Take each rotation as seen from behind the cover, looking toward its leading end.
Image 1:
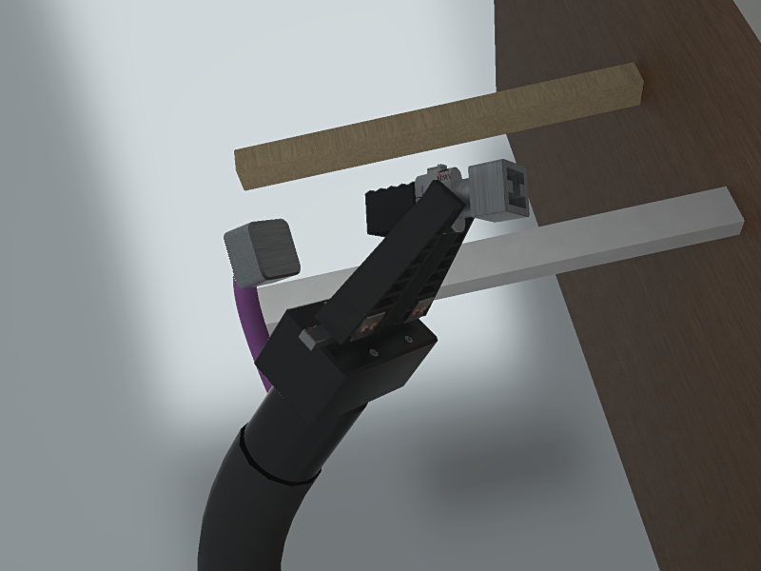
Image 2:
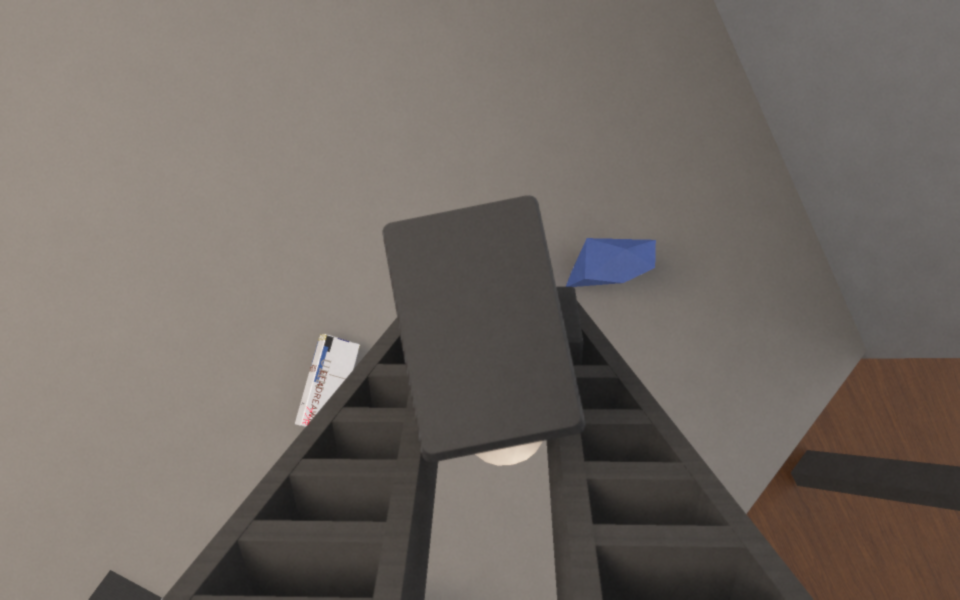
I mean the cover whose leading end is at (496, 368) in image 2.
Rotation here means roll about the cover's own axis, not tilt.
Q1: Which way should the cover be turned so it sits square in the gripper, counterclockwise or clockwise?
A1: Clockwise

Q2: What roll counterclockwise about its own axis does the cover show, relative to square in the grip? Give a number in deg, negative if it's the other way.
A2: 11
